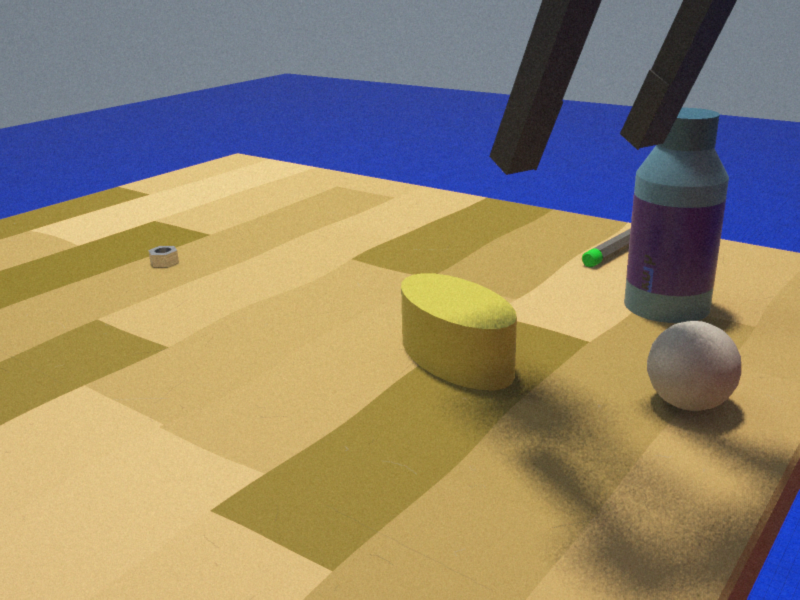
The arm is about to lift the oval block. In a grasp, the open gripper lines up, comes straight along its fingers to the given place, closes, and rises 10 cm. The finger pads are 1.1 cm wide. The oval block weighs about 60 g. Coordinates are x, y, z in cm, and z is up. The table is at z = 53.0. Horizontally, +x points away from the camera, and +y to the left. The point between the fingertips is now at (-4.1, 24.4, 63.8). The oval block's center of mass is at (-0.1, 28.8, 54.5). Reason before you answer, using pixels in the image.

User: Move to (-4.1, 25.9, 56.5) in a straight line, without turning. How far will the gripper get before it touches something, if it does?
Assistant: Path of the gripper's tip: (579, 151) to (531, 325)
Height above the table: 10.8 cm to 3.5 cm
Nothing is in the way.
Answer: All the way
